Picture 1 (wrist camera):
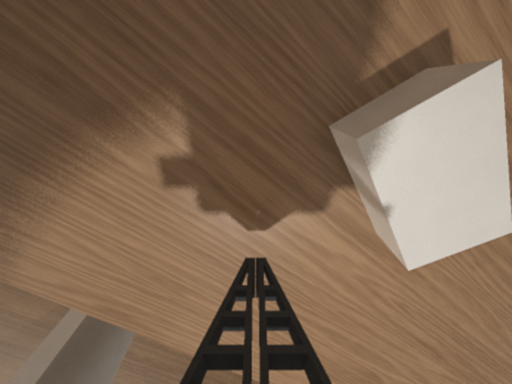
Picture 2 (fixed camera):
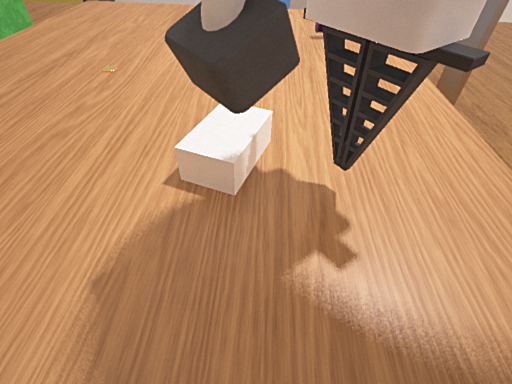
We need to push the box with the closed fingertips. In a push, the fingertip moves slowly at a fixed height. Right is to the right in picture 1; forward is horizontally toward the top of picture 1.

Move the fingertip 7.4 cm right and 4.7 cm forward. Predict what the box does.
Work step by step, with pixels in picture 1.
The push goes from (255, 260) to (411, 186).
In picture 1, it goes mostly right.
The center of mass is at (416, 176). Projected to the push's height, it's at (425, 181).
The push's line passes through the center of mass.
Pushing right, through the center of mass, slides it with almost no turn.
Answer: It slides along with almost no turn.
